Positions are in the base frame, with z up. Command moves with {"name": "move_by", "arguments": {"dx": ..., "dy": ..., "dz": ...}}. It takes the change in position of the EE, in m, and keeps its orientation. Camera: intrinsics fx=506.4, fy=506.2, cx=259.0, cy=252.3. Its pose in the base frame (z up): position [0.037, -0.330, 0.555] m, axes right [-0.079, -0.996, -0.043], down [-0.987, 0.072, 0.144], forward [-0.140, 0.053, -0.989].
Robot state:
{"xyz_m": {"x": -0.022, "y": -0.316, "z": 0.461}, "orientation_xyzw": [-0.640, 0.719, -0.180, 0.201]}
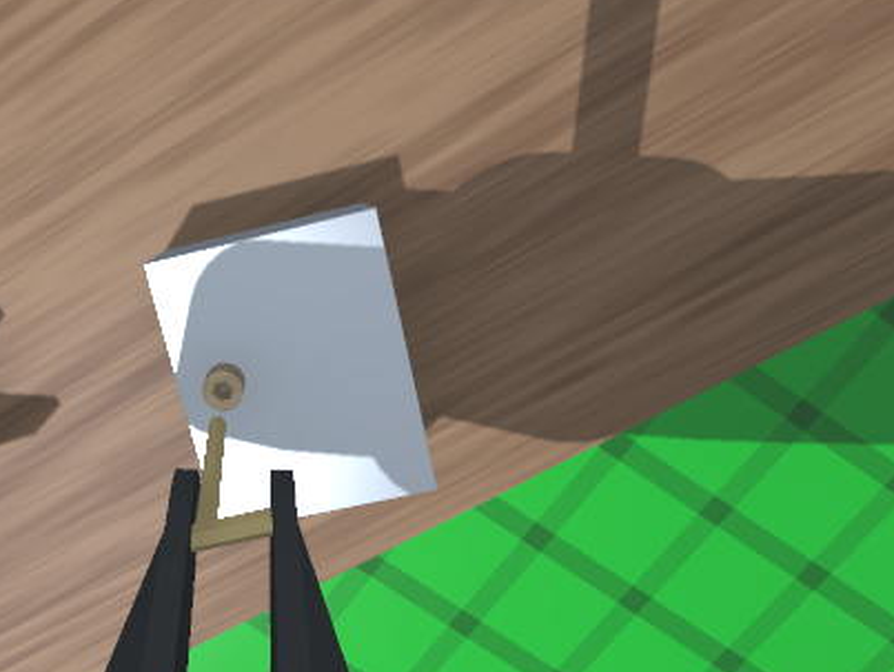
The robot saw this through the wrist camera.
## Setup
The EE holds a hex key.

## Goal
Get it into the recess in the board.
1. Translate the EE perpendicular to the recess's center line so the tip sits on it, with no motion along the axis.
{"name": "move_by", "arguments": {"dx": 0.006, "dy": -0.001, "dz": 0.000}}
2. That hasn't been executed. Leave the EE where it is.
{"name": "move_by", "arguments": {"dx": 0.000, "dy": 0.000, "dz": 0.000}}
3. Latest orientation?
[-0.640, 0.719, -0.180, 0.201]
